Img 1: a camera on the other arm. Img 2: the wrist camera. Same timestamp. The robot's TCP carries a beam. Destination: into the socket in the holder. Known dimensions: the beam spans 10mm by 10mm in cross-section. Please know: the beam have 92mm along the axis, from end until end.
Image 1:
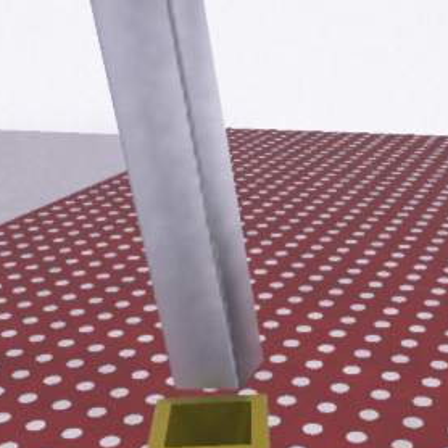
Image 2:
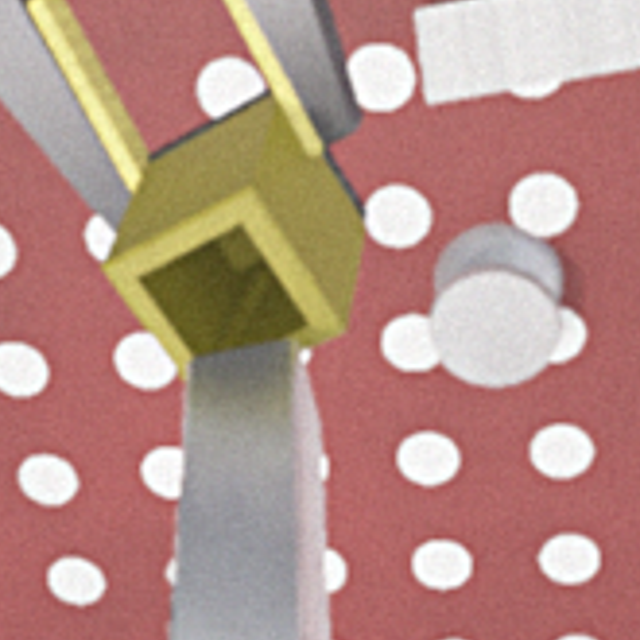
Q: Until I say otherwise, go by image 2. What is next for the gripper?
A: Tilt the beam's tail end 7° left, pivoting on its tip. Turn it 19° counterclockwise, as seen from its tail end. Move the beam 4.9 mm left and 6.4 mm towards the camera. Then push it straight in.

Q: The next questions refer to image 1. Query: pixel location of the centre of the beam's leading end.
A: (219, 373)

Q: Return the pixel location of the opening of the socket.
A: (209, 423)

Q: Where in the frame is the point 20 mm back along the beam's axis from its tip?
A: (192, 232)

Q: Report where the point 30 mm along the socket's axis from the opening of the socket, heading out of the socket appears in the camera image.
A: (189, 197)

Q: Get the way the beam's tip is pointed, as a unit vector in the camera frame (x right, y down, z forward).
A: [0.16, 0.90, 0.41]

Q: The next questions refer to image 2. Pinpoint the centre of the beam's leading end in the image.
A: (254, 396)

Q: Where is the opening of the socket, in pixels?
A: (223, 301)

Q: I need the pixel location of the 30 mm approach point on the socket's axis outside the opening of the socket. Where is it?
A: (163, 495)

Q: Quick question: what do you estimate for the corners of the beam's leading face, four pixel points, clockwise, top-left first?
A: (184, 359), (297, 337), (322, 432), (213, 454)

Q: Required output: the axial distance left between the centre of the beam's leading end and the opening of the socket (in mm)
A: 3.3

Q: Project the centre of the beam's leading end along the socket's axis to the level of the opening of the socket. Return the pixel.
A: (259, 377)

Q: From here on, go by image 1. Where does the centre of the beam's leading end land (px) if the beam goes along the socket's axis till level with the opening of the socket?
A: (221, 393)

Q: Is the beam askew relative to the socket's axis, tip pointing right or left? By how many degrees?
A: 6° right
